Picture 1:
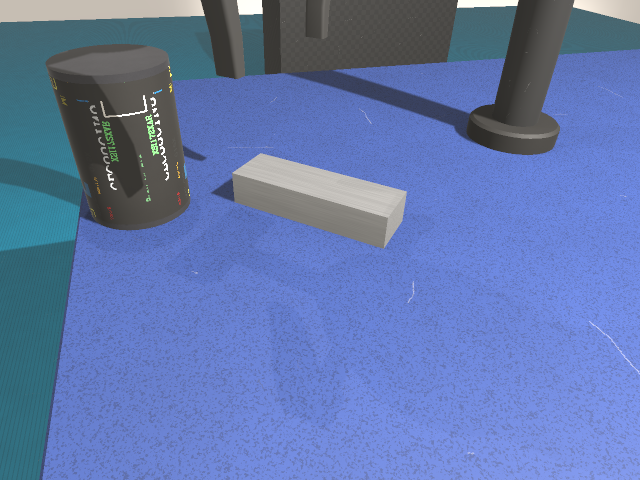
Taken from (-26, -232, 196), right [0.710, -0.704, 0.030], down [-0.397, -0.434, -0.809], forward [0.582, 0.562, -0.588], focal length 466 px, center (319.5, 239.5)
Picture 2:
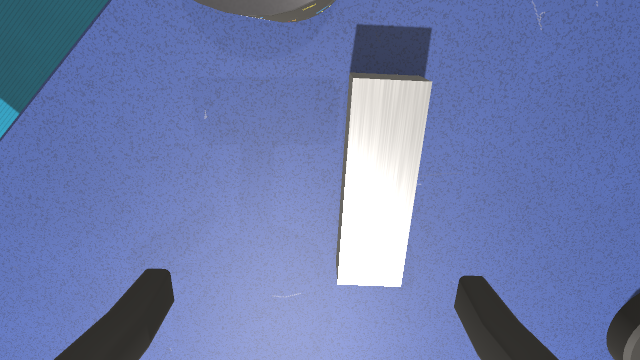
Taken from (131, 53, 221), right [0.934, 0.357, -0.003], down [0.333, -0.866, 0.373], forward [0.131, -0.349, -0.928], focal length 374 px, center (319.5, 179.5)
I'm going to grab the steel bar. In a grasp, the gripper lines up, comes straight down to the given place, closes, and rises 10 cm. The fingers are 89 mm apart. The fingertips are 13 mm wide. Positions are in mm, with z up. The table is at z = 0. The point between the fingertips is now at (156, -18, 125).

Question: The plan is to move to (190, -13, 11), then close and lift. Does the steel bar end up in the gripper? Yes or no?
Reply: Yes
